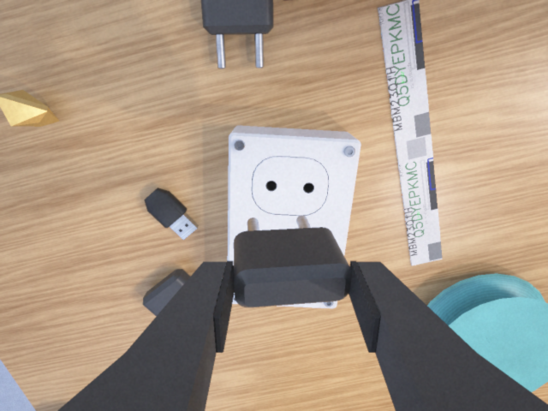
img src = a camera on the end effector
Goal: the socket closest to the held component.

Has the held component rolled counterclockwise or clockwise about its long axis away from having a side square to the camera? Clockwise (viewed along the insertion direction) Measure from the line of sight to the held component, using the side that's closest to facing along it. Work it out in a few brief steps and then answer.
Across its tip, its midline runs from (247, 222) to (306, 219)
Square to the camera, that would run from (248, 228) to (306, 213)
So it's rolled about 13° clockwise
Answer: clockwise

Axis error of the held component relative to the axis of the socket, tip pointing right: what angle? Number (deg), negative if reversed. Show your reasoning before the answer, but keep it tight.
Tip at (277, 220)
30 mm back along its center line: (289, 266)
If it were straight, that would be at (278, 260)
The difference has a component of 10.2 px right
At about 3.27 px/mm, that's 10.2 / 3.27 = 3.1 mm
Its tail end leans asin(3.1 / 30) = 6° that way, so its tip points left
Answer: -6

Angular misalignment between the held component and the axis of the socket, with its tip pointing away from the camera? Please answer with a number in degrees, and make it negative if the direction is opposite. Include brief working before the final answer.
If it were straight, the held component would be seen about 24° from end-on
It's seen about 29° from end-on
Its tail end leans 29 - 24 = 5° farther from the camera, so its tip points closer to the camera
Answer: -5

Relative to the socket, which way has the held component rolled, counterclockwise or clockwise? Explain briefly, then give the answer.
Across its tip, its midline runs from (247, 222) to (306, 219)
Matched to the socket, that would run from (247, 220) to (306, 220)
So it's rolled about 3° counterclockwise
Answer: counterclockwise

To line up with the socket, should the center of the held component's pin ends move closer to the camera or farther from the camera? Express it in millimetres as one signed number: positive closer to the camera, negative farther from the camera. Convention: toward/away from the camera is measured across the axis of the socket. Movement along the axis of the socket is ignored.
-1.2

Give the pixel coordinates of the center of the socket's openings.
(290, 187)

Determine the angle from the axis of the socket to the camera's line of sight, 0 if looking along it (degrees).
18

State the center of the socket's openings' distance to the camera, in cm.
17.3 cm

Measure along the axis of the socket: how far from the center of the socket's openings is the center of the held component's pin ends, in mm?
43.9 mm

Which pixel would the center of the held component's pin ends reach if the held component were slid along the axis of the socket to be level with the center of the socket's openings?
(276, 185)

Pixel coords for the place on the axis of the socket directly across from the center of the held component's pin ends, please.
(295, 222)
